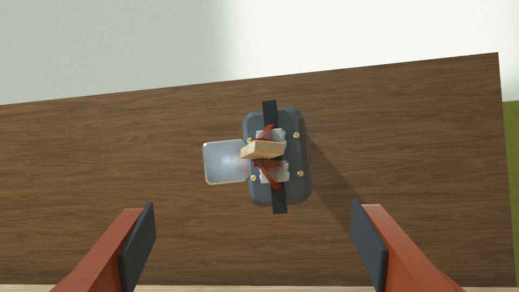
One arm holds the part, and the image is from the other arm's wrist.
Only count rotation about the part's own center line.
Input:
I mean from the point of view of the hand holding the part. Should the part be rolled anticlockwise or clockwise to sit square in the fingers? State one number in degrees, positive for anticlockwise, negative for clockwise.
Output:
-10
